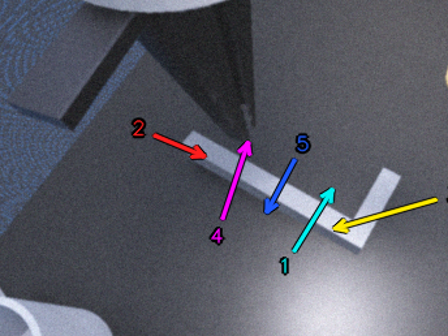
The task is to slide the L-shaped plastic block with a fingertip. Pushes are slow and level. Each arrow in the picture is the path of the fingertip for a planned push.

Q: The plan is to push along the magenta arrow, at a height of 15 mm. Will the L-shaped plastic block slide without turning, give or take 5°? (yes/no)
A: no

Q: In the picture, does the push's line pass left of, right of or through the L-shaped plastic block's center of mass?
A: Left of it

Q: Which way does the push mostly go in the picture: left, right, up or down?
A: up

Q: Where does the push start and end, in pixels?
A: From [222, 218] to [248, 142]
